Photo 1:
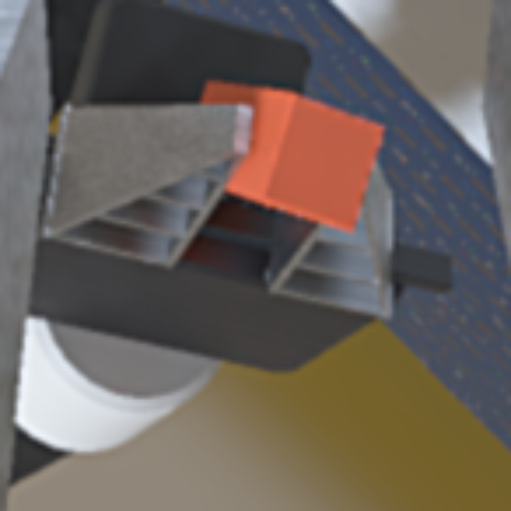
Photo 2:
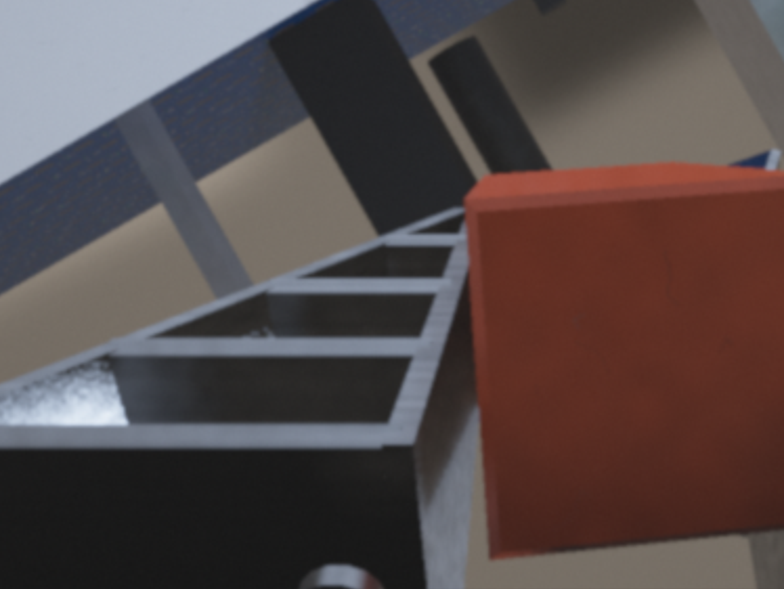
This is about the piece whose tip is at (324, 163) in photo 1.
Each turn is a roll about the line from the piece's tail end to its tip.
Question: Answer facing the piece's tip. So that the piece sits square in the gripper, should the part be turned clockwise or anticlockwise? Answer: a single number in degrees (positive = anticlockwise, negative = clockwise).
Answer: 4

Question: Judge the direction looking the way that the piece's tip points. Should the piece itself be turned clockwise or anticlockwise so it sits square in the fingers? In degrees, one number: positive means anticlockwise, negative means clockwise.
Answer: -4

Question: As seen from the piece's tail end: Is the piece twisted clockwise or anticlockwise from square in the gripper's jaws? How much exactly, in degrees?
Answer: anticlockwise, 4°
